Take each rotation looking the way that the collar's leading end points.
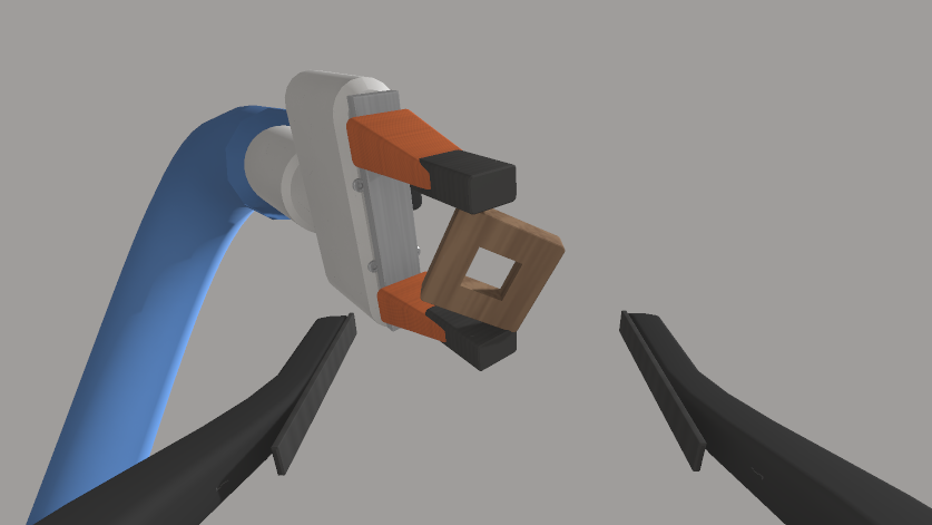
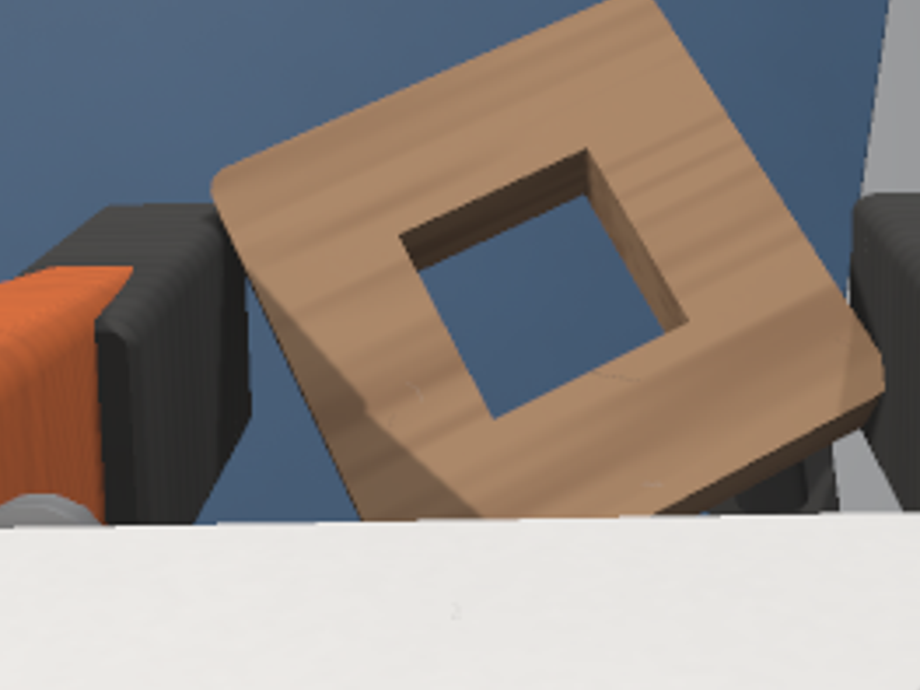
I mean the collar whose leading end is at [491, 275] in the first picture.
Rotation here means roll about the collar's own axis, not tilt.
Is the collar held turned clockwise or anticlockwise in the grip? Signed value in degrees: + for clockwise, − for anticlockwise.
-27
